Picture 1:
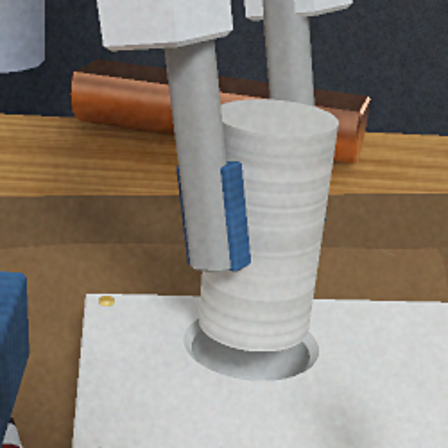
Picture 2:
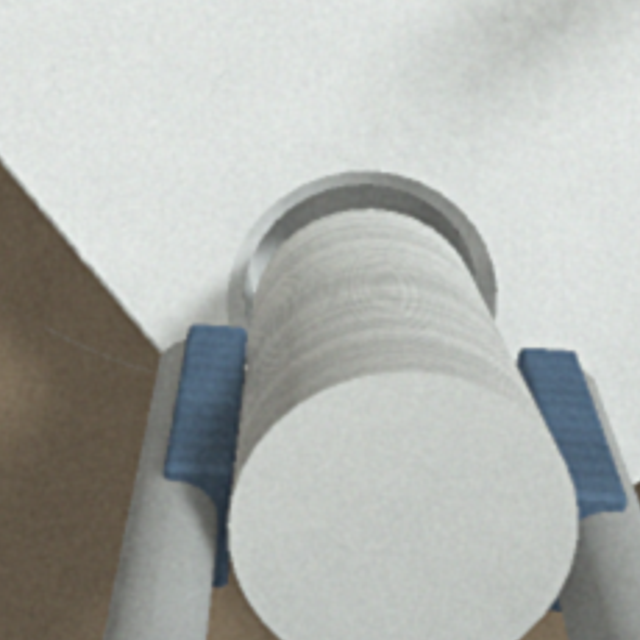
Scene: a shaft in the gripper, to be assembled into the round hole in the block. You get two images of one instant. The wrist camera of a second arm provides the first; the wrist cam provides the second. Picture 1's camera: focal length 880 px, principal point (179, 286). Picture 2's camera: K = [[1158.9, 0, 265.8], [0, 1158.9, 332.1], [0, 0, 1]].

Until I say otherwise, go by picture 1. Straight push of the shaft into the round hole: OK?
Yes. It's lined up and straight, so push it straight in.
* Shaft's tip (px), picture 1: (253, 322)
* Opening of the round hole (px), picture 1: (251, 343)
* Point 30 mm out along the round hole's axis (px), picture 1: (263, 229)
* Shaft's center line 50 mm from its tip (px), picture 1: (276, 117)
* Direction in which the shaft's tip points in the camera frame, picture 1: [-0.06, 0.88, 0.46]
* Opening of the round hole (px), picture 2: (361, 304)
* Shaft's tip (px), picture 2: (364, 319)
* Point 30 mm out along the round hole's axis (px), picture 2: (379, 400)
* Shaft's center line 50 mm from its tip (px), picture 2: (402, 531)
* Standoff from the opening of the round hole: 5.7 mm
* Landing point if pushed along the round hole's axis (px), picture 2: (361, 304)
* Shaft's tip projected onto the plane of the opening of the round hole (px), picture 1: (251, 343)

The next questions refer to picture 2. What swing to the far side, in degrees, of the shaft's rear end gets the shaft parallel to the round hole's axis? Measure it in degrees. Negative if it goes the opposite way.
0
